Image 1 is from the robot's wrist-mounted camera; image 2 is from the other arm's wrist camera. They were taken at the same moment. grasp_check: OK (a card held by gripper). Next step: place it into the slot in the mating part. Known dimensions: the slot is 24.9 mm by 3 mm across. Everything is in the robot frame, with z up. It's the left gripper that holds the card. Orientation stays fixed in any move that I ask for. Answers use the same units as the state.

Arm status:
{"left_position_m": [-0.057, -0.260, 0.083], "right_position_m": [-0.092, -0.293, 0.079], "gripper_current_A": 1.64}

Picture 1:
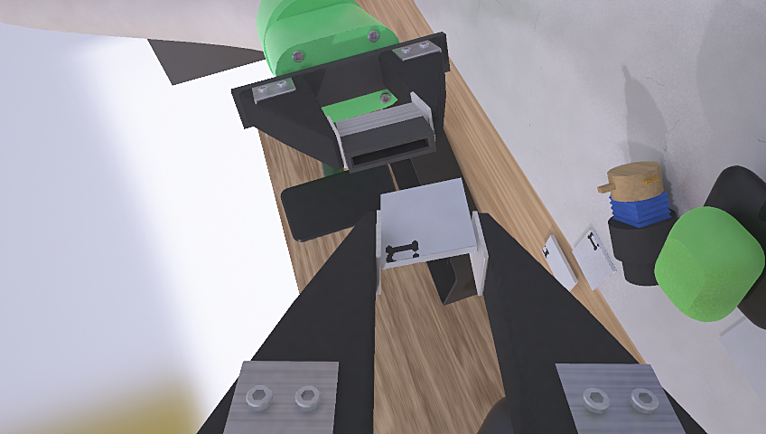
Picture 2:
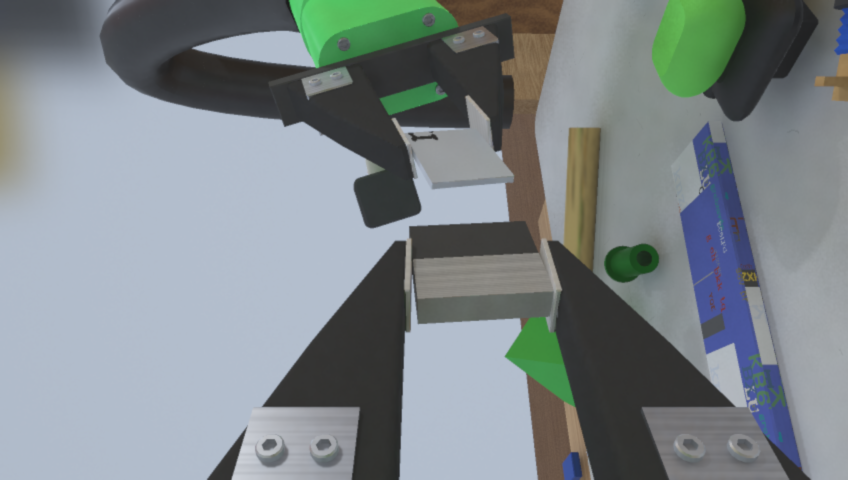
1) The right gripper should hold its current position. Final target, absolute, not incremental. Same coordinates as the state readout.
[-0.092, -0.293, 0.079]
